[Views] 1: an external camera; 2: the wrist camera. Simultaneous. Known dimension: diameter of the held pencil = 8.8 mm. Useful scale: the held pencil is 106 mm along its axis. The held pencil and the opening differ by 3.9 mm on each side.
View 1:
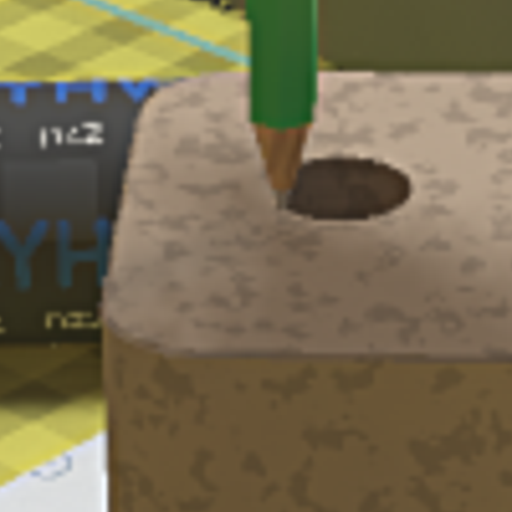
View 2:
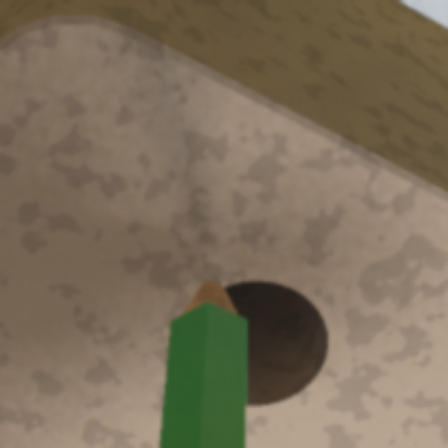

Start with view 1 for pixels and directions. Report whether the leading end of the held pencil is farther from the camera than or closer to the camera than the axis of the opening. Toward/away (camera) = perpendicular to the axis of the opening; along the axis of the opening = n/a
Closer
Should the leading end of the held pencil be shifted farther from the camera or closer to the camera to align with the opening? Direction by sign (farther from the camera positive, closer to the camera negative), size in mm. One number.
+8
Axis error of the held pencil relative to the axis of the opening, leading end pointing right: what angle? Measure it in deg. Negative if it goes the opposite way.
-0.9
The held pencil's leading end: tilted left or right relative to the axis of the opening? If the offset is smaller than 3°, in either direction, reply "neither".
neither
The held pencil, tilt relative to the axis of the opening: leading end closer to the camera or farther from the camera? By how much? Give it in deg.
Farther, 1.6°
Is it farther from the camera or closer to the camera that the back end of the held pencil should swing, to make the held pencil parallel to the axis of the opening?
Farther
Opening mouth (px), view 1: [341, 188]
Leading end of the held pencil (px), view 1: [281, 209]
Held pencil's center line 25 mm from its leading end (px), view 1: [281, 14]
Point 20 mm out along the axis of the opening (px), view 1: [339, 33]
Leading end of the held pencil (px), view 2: [212, 276]
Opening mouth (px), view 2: [254, 345]
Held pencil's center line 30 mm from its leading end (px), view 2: [204, 442]
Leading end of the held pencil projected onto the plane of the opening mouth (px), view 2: [212, 268]
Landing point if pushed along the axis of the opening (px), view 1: [281, 222]
